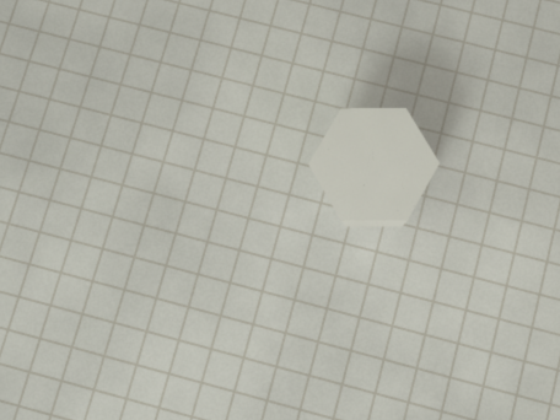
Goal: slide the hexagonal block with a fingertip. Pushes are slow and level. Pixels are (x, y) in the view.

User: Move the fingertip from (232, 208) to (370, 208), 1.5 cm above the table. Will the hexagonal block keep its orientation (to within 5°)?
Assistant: No

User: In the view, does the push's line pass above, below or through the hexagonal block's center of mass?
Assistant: Below it

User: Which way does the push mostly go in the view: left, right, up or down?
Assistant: right
